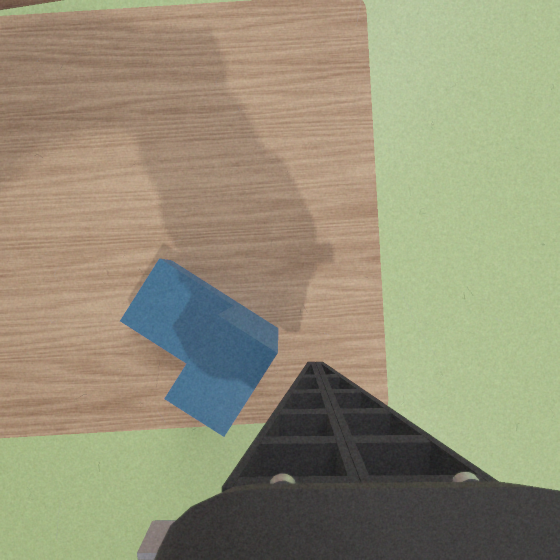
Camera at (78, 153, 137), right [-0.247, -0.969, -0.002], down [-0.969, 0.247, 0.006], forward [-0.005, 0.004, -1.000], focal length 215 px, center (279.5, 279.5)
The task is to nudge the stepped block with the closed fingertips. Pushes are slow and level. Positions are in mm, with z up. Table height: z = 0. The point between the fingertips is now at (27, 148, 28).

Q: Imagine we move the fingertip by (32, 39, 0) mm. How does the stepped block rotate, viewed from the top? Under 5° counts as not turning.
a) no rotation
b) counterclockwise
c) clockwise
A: b
